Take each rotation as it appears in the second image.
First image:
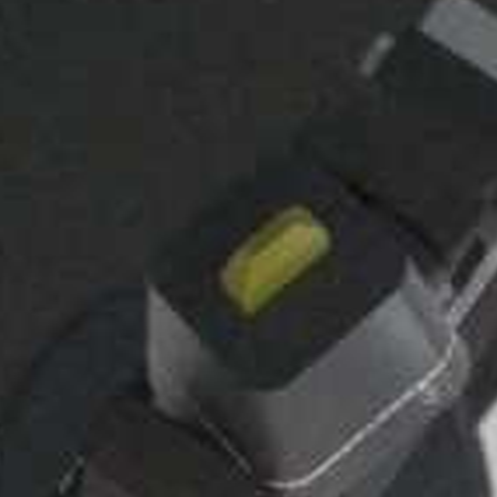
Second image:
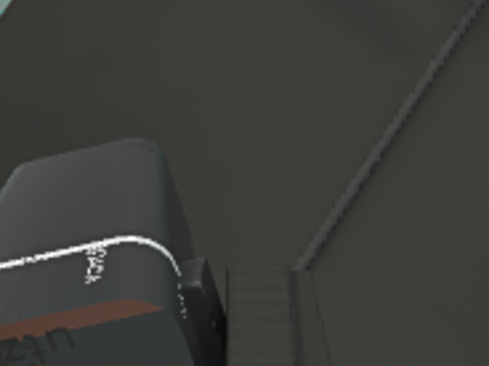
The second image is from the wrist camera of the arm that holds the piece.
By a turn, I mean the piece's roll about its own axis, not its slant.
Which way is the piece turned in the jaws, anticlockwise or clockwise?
Anticlockwise
